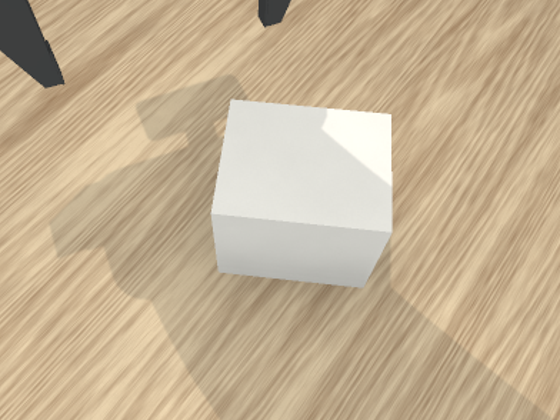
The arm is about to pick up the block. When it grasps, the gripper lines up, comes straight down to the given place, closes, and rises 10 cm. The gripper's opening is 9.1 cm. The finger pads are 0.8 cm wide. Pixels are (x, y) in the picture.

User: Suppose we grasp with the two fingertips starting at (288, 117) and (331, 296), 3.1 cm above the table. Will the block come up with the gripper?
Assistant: Yes.
